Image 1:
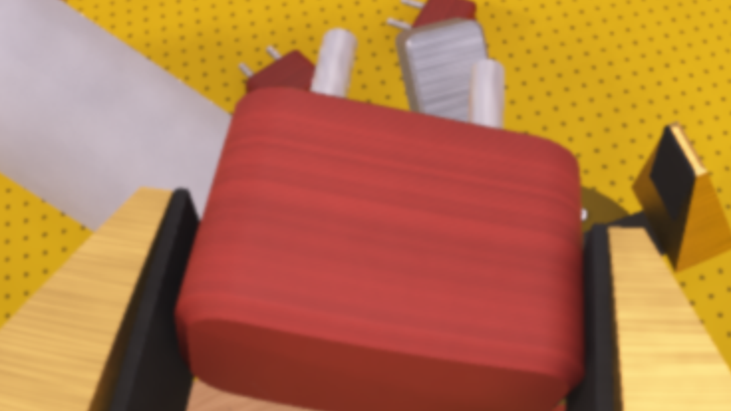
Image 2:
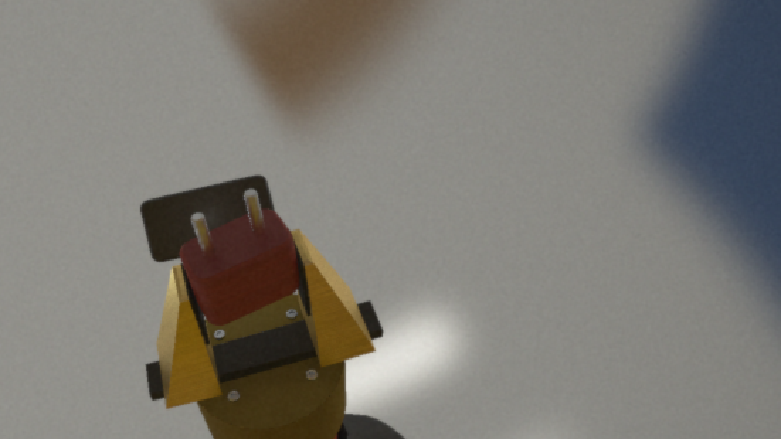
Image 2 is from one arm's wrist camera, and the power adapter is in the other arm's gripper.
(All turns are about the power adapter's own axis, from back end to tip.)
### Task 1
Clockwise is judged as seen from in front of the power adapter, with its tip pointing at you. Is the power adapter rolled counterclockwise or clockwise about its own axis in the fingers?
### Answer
Counterclockwise
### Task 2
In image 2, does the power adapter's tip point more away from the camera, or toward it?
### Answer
Toward
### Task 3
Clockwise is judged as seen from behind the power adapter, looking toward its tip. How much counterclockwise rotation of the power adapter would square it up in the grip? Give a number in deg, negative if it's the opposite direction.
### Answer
11
